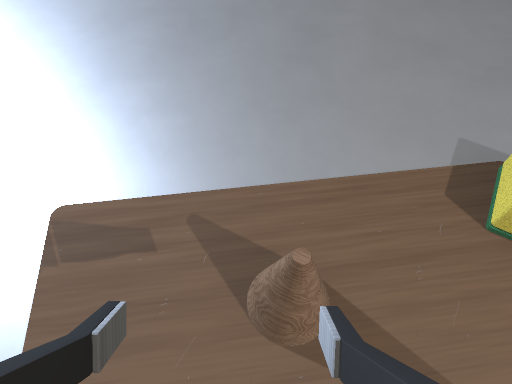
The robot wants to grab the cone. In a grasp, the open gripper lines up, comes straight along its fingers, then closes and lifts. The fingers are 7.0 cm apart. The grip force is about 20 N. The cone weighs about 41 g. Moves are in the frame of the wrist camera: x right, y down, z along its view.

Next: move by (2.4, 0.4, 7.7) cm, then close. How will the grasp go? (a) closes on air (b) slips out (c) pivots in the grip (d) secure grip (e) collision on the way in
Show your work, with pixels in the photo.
Open fingertips: (216, 278) and (338, 281)
Their height above the table: 3.8 cm
Way in: clear.
The fingers overlap it by 2.2 cm from their tips.
Width at the pads: 3.0 cm
Once gripped, the pads press on it about 25° from head-on.
Weight: about 41 g
Center of mass: (291, 290)
The pads can hold that.
Answer: d
